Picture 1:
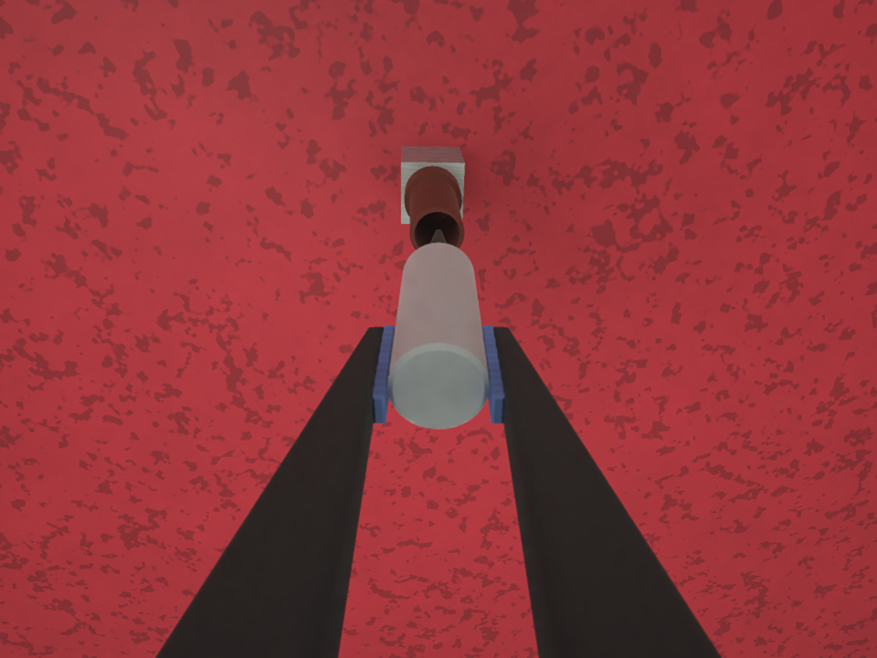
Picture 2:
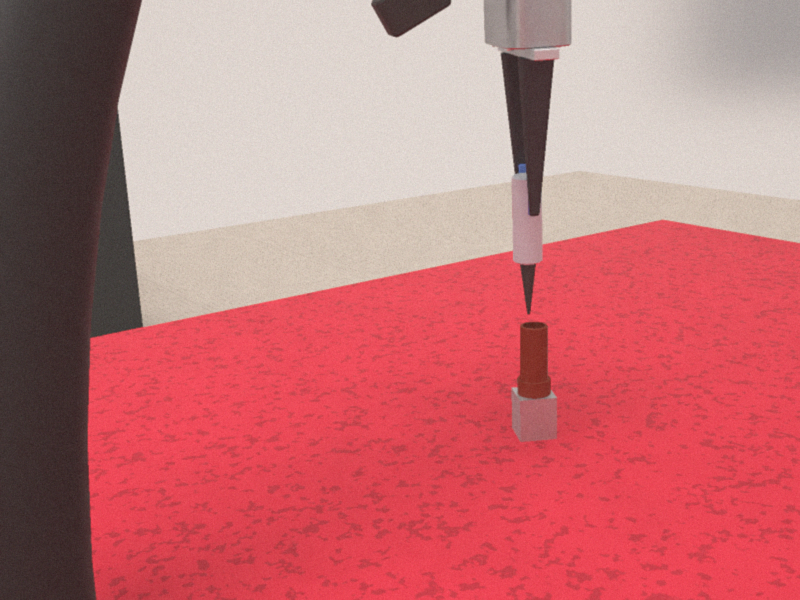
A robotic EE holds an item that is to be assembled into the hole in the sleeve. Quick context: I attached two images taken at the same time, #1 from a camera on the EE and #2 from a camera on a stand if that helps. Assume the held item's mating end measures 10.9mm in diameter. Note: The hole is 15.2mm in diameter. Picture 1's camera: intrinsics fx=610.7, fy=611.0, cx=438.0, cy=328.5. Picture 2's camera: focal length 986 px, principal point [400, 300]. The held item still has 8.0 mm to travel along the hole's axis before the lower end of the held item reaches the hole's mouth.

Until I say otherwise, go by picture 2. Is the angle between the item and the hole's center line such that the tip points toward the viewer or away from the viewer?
away

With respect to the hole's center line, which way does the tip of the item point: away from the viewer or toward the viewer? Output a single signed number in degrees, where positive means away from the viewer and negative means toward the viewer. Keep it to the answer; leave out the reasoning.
3
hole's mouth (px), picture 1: [437, 234]
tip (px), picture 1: [438, 232]
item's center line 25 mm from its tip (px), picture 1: [438, 260]
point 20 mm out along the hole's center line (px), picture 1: [439, 256]
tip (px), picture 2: [528, 313]
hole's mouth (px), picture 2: [533, 325]
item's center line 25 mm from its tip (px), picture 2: [528, 277]
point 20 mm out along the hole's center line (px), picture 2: [533, 295]
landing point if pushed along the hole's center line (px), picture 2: [528, 325]
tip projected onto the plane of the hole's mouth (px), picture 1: [437, 224]

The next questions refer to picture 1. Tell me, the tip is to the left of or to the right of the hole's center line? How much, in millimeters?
0.5 mm right
